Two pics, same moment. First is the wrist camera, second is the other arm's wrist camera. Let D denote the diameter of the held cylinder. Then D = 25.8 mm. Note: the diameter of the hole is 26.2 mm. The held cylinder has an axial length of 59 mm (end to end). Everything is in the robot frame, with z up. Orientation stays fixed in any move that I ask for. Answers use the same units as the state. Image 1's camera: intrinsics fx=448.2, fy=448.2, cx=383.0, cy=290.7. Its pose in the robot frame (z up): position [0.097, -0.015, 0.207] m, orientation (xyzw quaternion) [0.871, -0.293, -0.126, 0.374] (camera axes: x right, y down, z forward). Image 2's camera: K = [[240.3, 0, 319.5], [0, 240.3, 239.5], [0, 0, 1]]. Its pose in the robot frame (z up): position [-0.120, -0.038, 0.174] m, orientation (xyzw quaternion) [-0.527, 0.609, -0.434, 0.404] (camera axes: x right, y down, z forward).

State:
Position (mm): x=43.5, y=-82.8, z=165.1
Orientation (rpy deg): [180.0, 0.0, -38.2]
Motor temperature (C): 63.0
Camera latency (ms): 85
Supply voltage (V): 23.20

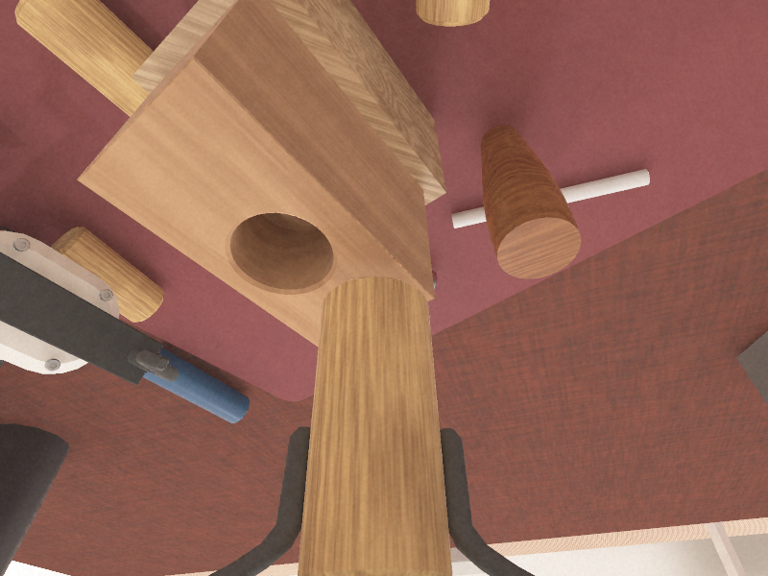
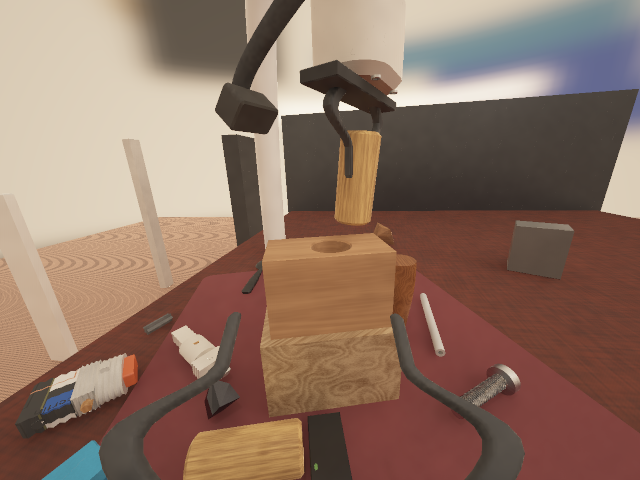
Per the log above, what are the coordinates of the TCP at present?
x=43.5, y=-82.8, z=165.1
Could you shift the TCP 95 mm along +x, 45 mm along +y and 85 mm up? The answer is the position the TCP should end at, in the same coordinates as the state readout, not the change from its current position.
x=138.5, y=-37.8, z=250.1
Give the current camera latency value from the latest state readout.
85 ms
